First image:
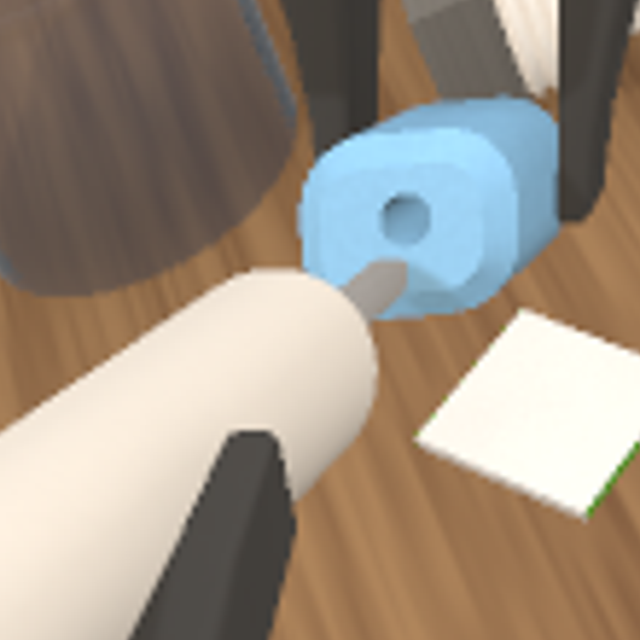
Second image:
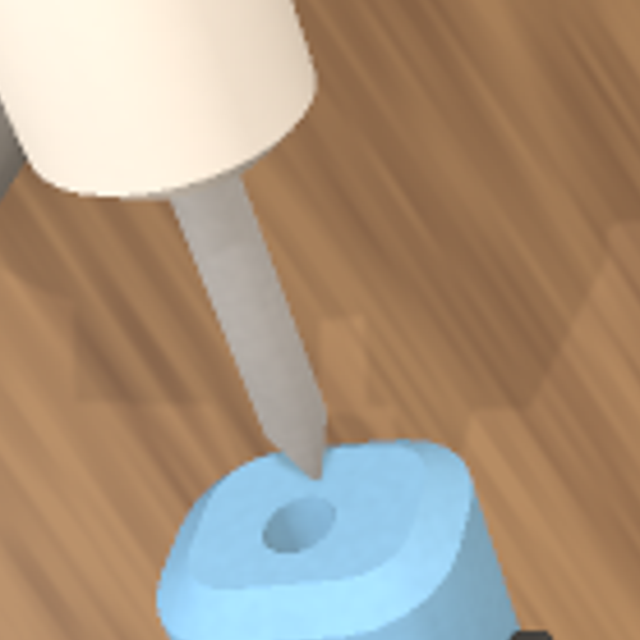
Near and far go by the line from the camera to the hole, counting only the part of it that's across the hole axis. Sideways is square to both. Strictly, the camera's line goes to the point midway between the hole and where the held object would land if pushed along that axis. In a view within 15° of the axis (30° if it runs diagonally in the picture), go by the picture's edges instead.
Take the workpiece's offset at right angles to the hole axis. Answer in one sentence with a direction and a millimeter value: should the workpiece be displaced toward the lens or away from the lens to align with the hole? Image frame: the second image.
It should be displaced 2.3 mm toward the lens.
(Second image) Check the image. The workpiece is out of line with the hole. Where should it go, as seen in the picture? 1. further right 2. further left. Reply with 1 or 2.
2
